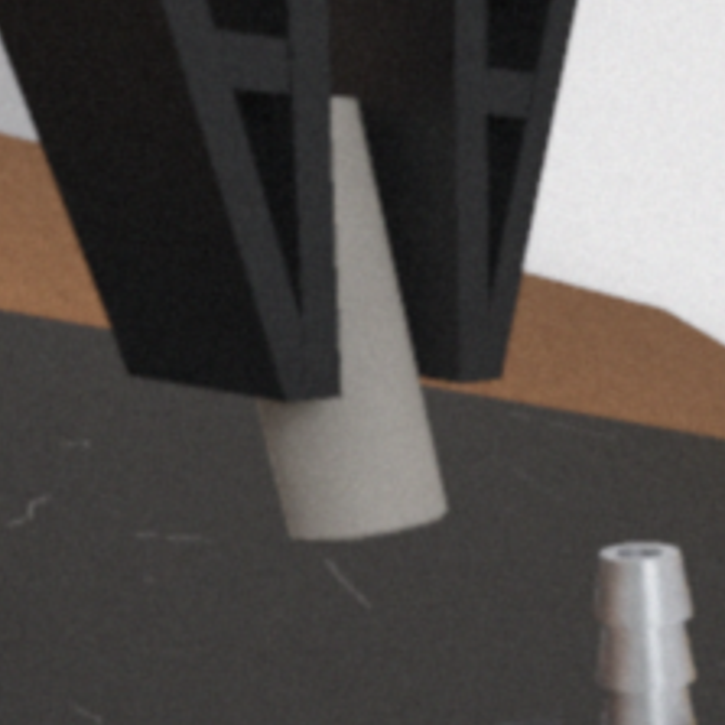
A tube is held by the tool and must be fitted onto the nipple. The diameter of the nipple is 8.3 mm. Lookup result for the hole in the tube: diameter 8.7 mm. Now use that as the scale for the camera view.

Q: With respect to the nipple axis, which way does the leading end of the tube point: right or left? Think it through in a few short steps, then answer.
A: Leading end at (370, 525)
10 mm back along its center line: (341, 402)
If it were straight, that would be at (357, 401)
The difference has a component of 17.0 px left
At about 13.41 px/mm, that's 17.0 / 13.41 = 1.3 mm
Its tail end leans asin(1.3 / 10) = 7° that way, so its leading end points right
Answer: right

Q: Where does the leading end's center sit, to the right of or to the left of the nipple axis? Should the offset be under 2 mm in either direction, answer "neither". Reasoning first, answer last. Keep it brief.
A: Leading end at (370, 525), nipple at (639, 552)
Gap along the axis ≈ 2.2 mm
Pushed straight on, it lands at (373, 551)
Its miss has a component of 265.6 px left
Scale that way ≈ 12.6 px/mm
Offset = 265.6 / 12.6 = 21.1 mm
Answer: left

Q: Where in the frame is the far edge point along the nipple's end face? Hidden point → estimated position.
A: (636, 544)

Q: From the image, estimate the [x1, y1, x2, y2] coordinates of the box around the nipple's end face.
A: [599, 544, 678, 561]

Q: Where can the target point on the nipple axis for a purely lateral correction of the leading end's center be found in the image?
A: (638, 526)

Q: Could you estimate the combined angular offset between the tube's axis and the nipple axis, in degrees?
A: 8
